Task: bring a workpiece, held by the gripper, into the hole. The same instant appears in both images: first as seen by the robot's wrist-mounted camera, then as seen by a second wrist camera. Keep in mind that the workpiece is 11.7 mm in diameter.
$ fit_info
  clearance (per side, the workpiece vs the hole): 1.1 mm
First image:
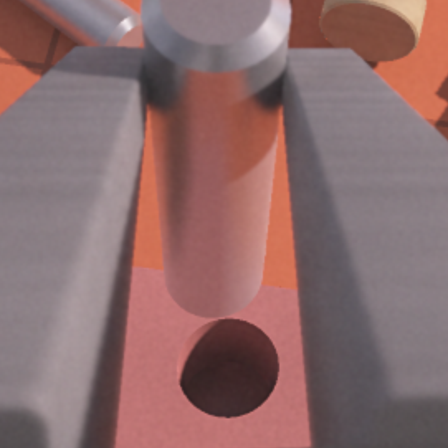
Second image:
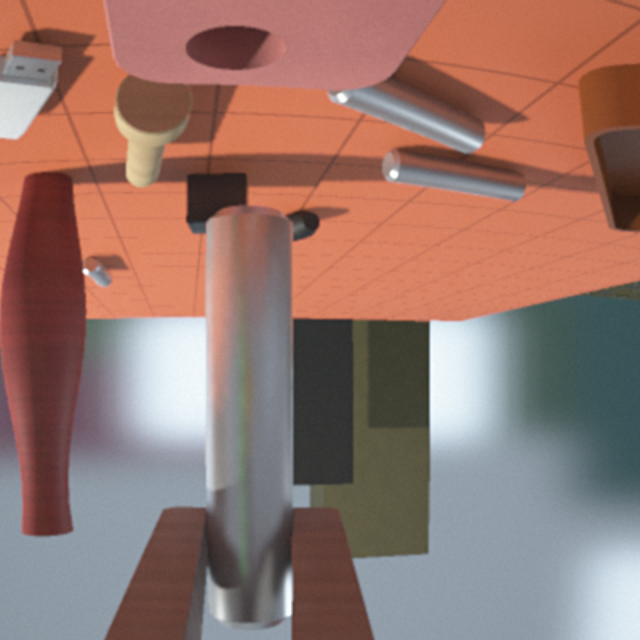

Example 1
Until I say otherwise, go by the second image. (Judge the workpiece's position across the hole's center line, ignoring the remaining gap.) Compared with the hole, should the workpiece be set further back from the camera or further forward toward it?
Further forward

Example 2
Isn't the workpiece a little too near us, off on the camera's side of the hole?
No

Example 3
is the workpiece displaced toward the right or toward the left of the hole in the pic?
toward the right
